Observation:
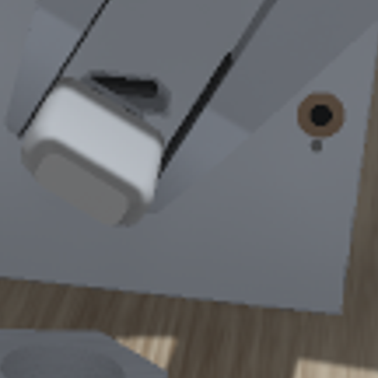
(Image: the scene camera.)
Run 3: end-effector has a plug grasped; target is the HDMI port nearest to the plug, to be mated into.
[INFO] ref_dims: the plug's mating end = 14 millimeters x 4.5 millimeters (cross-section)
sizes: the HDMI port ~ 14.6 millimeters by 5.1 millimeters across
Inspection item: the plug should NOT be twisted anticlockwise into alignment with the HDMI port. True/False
False
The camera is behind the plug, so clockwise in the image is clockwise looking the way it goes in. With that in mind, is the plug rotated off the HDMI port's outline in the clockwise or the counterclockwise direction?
It's rotated off in the clockwise direction.
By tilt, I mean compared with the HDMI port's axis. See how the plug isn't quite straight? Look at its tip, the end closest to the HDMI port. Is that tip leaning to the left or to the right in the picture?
Right
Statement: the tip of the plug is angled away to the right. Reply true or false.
true
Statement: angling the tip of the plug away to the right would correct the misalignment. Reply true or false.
false
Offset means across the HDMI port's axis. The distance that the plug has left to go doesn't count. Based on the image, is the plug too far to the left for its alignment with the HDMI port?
Yes
